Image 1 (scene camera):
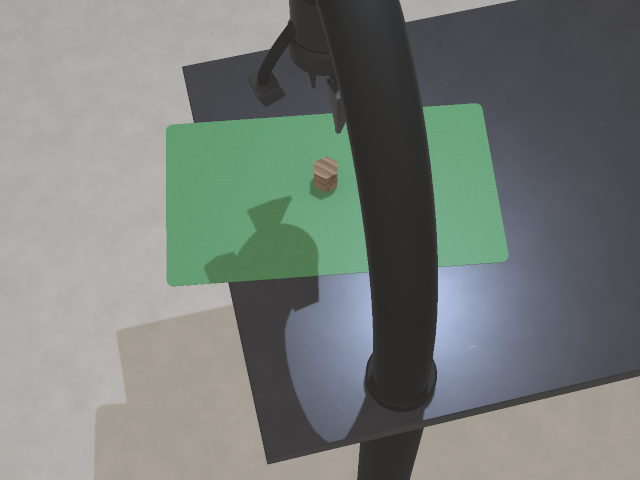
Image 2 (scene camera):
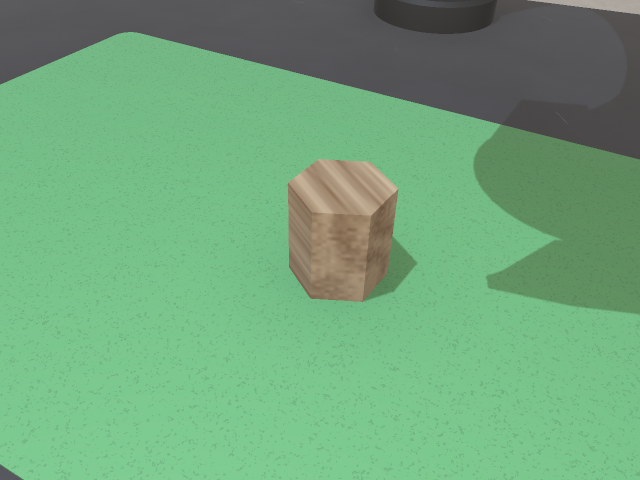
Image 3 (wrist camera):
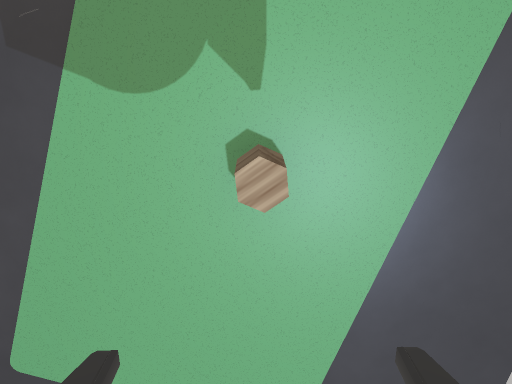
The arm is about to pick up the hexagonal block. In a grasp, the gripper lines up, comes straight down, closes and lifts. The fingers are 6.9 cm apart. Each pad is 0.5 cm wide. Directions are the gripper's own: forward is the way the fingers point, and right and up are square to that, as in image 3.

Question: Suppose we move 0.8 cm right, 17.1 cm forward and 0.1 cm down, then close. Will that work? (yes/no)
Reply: yes

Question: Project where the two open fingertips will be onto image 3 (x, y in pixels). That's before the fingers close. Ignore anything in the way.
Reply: [216, 175] and [318, 174]

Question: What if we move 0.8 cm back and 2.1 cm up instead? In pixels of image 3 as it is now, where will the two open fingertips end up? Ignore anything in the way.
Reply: [94, 301] and [418, 298]

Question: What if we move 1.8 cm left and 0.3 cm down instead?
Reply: [50, 367] and [322, 364]

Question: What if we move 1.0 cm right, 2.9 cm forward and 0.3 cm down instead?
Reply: [181, 299] and [394, 297]
